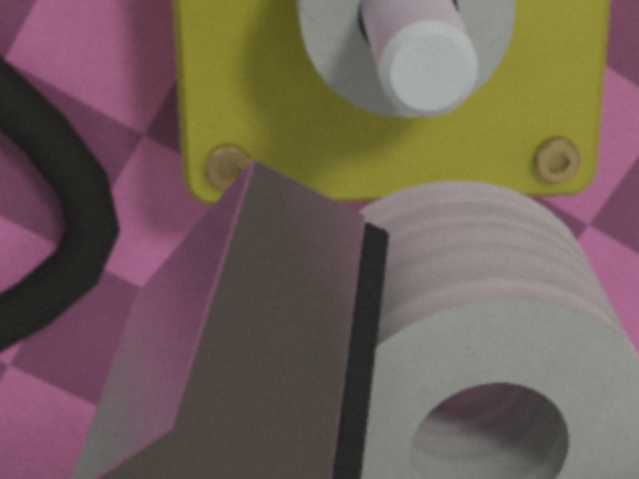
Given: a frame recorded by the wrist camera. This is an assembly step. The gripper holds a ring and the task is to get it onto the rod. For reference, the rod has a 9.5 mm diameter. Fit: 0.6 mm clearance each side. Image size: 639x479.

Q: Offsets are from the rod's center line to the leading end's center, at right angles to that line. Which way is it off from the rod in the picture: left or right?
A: Left
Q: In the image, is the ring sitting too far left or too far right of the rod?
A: Left
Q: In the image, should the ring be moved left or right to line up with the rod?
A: Right
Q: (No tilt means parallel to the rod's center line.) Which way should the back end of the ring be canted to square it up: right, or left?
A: It should be canted left.
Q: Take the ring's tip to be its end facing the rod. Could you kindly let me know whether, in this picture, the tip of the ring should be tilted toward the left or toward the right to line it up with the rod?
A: The tip should be tilted toward the right.
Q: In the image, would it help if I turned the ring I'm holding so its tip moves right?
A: Yes
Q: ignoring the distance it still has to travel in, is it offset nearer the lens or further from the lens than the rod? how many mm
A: further from the lens, 2.4 mm
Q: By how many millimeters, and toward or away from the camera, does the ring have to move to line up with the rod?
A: 2.4 mm toward the camera.
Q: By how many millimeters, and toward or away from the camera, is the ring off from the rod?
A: 2.4 mm away from the camera.
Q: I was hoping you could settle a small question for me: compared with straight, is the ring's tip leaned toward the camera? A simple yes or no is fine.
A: Yes
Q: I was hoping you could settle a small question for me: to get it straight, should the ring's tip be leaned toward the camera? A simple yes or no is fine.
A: No
